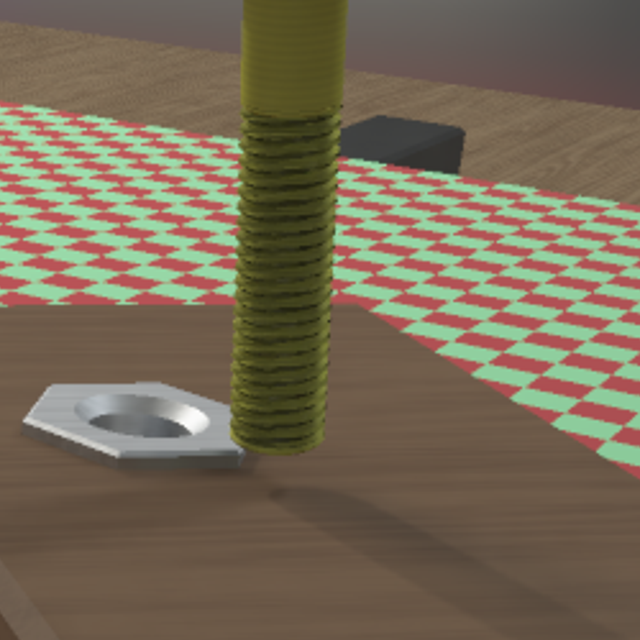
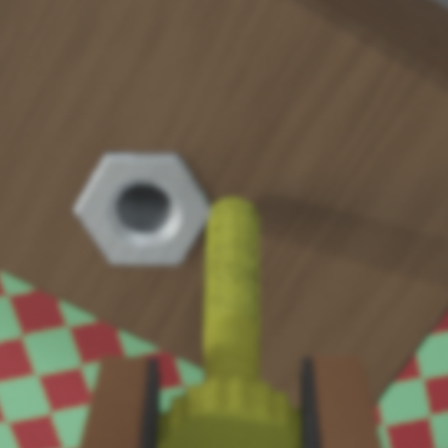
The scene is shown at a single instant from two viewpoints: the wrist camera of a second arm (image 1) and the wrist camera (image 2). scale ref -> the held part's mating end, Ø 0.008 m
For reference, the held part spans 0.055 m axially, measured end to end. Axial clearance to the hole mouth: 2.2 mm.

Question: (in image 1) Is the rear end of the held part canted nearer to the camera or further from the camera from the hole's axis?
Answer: nearer
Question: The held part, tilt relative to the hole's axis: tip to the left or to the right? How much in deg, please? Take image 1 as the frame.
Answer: right, 5 deg
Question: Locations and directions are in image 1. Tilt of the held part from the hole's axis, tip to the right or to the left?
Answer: right
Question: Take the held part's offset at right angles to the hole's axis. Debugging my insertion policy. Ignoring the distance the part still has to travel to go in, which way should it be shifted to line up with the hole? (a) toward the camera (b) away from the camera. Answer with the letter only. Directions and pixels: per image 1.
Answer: b
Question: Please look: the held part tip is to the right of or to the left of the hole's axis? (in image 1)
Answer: right
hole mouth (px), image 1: (141, 415)
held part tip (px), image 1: (276, 437)
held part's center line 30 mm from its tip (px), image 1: (291, 88)
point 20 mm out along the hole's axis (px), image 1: (167, 195)
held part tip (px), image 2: (233, 217)
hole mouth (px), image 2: (143, 212)
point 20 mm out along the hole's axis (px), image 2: (136, 271)
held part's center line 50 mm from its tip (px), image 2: (230, 437)
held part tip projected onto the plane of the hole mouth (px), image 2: (233, 211)
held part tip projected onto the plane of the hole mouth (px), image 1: (273, 461)
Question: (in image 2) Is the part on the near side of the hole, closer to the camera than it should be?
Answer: Yes
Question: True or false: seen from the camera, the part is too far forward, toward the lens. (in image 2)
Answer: True
